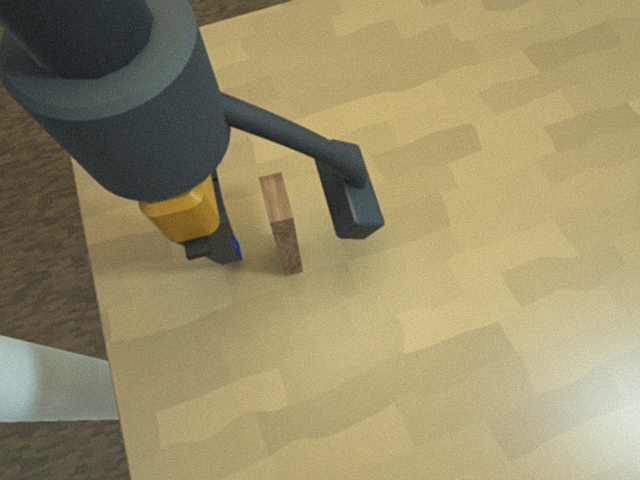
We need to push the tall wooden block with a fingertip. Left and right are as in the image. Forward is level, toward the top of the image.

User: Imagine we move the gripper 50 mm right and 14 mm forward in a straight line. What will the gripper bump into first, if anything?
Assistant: The tall wooden block
